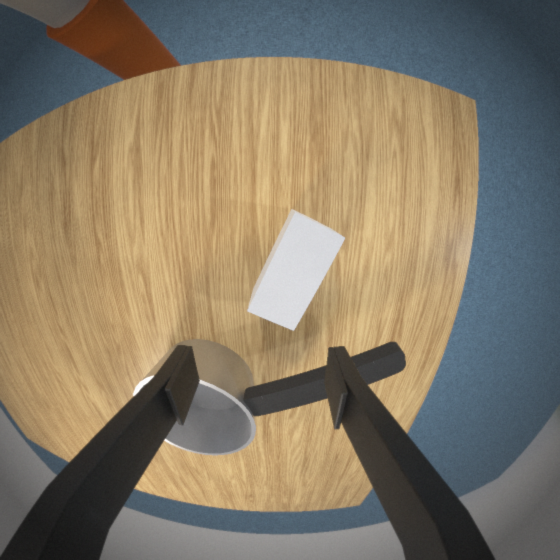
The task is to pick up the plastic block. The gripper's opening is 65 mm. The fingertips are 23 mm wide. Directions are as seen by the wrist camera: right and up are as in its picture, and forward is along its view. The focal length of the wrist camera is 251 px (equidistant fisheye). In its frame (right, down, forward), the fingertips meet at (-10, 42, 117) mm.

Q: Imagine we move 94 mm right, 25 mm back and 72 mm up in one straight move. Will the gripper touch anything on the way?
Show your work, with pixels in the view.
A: Path of the gripper's tip: (259, 366) to (460, 215)
Height above the table: 96 mm to 96 mm
Nothing is in the way.
Answer: No

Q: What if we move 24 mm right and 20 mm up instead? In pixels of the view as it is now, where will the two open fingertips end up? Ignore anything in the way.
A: (242, 327) and (374, 324)

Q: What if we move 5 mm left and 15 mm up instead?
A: (186, 334) and (317, 336)
